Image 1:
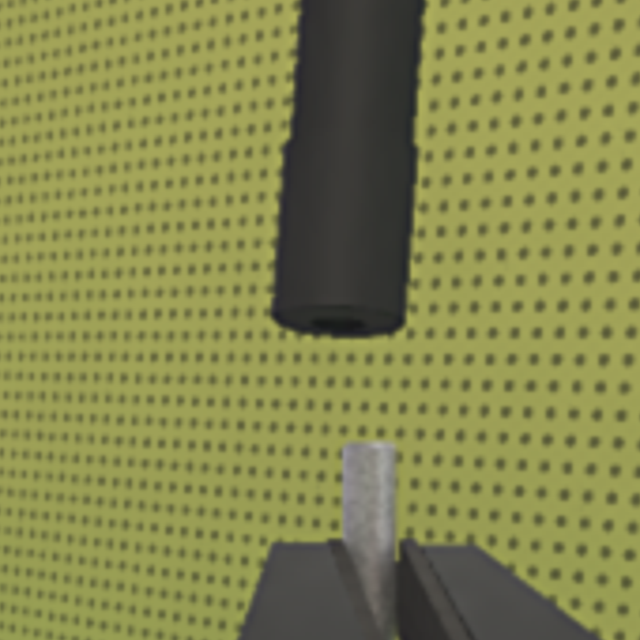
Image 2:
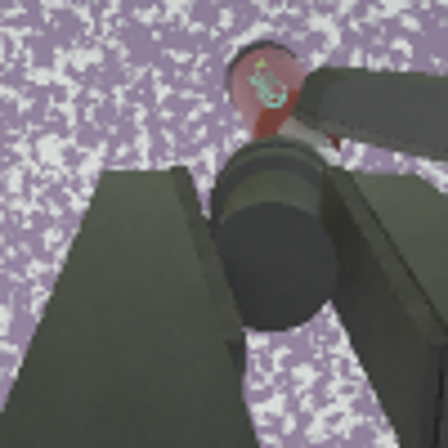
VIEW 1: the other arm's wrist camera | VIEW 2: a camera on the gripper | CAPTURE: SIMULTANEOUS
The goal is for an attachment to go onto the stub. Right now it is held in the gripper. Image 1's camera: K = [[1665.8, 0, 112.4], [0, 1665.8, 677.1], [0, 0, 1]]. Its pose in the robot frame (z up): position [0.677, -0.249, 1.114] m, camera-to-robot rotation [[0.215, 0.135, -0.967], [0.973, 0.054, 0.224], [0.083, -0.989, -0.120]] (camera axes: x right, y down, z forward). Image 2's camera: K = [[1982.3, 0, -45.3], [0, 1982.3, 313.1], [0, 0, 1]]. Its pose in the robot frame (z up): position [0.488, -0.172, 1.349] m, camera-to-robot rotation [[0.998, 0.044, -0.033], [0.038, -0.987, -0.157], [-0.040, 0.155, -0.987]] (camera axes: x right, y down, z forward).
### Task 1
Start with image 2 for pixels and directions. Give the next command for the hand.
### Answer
Swing the attachment's rear end 6 degrees right and 7 degrees down in the image, pivoting on its leading end. Shift the attachment 6.2 mm right and 0.7 mm up in the image. Then slide it straight on.
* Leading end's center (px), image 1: (337, 324)
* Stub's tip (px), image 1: (369, 442)
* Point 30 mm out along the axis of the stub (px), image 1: (368, 123)
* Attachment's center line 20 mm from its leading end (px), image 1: (352, 124)
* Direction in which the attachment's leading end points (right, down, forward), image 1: [-0.08, 1.00, -0.01]
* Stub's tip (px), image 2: (321, 170)
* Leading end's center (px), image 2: (276, 196)
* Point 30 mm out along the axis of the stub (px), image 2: (355, 225)
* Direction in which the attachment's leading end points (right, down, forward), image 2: [0.16, -0.13, 0.98]
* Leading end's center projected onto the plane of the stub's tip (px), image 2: (266, 176)
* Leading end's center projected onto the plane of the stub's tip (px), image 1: (338, 444)
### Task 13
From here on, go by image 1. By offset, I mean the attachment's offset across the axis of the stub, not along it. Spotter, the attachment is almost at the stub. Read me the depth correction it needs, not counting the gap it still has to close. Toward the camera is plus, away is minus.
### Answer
+5.5 mm
